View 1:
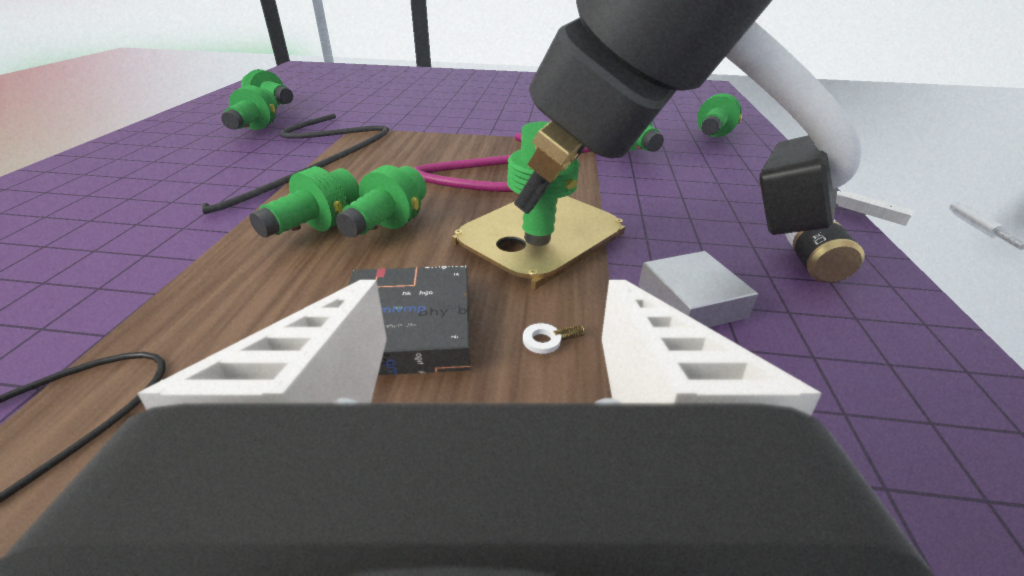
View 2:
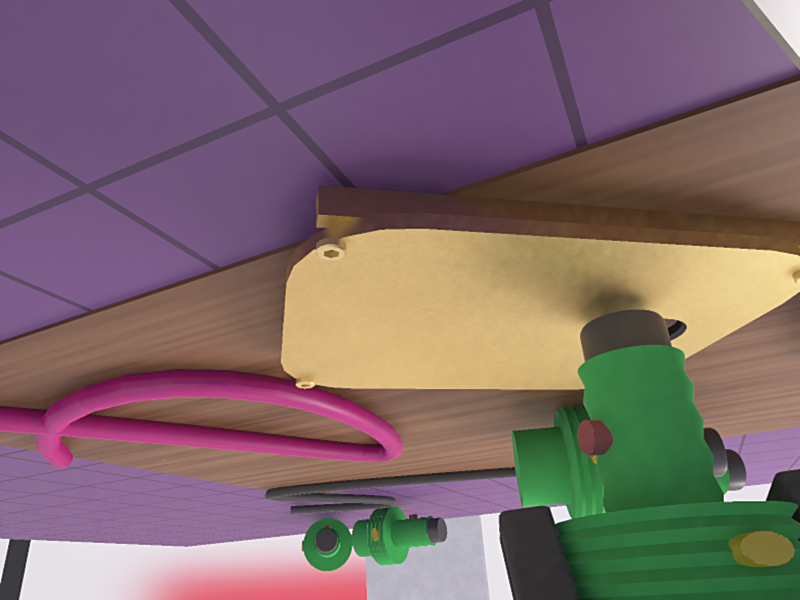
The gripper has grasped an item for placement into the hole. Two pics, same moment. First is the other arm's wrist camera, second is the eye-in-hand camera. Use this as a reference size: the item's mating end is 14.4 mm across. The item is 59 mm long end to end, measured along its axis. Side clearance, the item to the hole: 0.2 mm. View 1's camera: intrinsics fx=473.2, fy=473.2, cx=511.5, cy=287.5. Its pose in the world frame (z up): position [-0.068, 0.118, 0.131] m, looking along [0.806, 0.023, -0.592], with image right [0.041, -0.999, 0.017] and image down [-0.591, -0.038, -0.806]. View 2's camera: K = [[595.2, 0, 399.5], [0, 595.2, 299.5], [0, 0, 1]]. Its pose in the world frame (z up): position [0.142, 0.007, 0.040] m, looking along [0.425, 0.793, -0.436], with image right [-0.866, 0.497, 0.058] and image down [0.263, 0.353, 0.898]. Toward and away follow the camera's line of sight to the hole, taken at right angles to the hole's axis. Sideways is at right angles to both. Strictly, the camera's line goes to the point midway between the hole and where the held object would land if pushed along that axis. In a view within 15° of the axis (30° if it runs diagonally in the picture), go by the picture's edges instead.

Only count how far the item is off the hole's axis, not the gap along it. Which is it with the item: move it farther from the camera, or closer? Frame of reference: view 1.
Move it closer to the camera, 1.7 mm.
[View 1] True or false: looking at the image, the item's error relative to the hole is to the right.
True
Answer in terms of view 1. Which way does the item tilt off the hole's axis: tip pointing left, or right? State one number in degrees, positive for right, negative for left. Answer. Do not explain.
-1
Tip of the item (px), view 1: (537, 239)
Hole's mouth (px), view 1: (511, 244)
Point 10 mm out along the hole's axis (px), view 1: (511, 227)
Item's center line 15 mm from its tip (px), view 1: (539, 214)
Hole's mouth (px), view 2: (641, 335)
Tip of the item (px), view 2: (620, 326)
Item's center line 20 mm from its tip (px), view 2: (647, 439)
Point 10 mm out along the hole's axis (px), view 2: (654, 384)
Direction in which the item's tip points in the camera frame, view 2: [-0.04, -0.89, 0.45]
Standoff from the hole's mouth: 2.4 mm
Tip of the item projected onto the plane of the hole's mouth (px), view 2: (617, 314)
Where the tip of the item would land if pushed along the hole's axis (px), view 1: (537, 243)
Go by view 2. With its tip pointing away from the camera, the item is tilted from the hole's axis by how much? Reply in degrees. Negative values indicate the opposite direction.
+1
